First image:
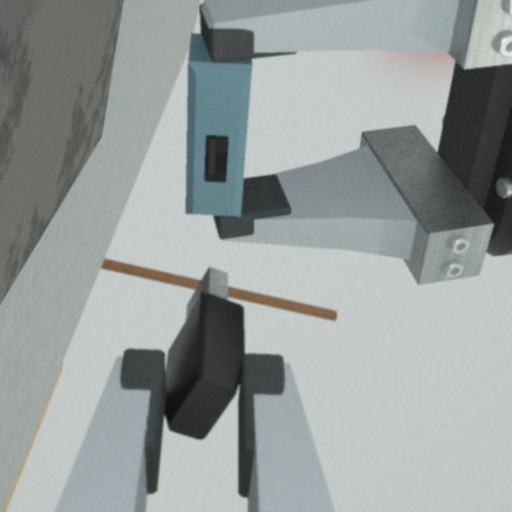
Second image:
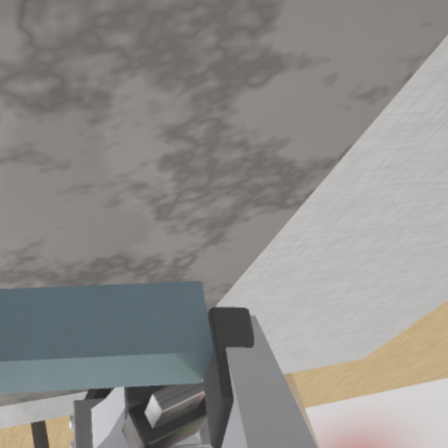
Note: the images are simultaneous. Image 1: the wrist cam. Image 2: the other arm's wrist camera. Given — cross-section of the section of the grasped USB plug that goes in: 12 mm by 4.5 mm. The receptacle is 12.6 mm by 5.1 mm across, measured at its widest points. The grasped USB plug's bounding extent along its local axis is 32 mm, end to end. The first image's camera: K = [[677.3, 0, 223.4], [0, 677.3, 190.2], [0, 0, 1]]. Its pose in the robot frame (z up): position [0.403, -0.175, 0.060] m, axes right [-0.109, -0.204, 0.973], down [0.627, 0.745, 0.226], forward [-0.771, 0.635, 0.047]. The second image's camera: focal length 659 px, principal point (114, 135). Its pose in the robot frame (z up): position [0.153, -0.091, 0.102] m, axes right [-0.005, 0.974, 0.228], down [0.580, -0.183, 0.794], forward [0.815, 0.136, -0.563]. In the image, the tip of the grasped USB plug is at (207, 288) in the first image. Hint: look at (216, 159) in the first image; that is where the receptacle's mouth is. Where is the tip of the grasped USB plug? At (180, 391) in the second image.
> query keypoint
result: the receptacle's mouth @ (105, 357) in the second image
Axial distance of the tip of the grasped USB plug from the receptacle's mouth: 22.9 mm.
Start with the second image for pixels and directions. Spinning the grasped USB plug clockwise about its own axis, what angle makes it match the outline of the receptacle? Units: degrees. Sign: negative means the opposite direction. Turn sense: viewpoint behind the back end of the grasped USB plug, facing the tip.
-22
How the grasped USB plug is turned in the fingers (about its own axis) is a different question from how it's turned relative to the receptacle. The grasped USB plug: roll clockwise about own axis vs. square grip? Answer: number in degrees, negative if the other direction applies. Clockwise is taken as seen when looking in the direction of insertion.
22
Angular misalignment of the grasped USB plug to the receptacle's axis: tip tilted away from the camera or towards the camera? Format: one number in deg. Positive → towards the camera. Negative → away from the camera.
-1
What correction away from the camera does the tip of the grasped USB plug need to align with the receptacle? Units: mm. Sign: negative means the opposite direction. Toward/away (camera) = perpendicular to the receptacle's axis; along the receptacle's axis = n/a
-6.2
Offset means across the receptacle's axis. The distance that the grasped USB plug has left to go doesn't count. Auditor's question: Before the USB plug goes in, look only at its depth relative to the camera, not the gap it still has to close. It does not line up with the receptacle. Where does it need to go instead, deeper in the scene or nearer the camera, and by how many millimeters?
Nearer the camera, 6.2 mm
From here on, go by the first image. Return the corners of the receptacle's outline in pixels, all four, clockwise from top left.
(205, 134), (229, 135), (226, 182), (203, 181)
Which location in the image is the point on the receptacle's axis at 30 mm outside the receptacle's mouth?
(213, 248)
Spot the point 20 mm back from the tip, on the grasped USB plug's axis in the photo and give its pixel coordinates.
(203, 359)
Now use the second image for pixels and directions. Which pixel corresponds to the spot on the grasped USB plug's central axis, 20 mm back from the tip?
(165, 421)
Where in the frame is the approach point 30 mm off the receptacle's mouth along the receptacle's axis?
(100, 410)
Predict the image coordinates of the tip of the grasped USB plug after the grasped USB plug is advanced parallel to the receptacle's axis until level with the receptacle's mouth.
(194, 349)
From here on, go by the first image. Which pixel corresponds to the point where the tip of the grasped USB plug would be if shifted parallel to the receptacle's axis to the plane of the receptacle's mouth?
(210, 220)
